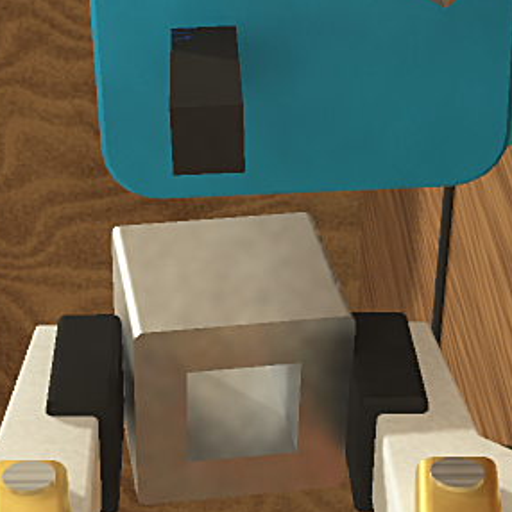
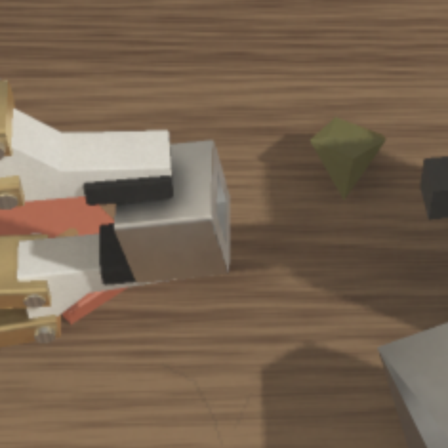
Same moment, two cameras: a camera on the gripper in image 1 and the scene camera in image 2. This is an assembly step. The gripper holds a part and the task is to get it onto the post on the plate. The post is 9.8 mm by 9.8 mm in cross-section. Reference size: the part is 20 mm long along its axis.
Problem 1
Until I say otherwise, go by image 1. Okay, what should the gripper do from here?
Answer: Swing the part's tail end 8° left and 6° towards the camera, pivoting on its leading end. Roll it 2° counterclockwise, as seen from its tail end. Then slide it straight on.
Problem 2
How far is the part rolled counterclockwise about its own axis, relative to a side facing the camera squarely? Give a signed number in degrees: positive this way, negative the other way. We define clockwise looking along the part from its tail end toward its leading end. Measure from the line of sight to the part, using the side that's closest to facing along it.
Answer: -13
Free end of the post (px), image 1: (207, 140)
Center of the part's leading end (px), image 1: (212, 302)
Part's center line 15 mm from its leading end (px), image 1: (234, 383)
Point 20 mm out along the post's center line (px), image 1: (209, 203)
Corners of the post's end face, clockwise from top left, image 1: (169, 107), (243, 104), (245, 172), (173, 175)
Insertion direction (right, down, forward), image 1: [0.00, -0.51, 0.86]
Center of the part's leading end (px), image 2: (221, 207)
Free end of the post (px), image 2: (426, 189)
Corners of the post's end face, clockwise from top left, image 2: (423, 158), (432, 191), (428, 220), (419, 186)
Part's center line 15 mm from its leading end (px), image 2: (152, 214)
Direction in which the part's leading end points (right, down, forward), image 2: [0.99, -0.10, 0.00]
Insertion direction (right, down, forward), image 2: [0.98, -0.08, 0.17]
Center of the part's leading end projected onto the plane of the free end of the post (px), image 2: (426, 188)
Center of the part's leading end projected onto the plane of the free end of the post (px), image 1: (206, 141)
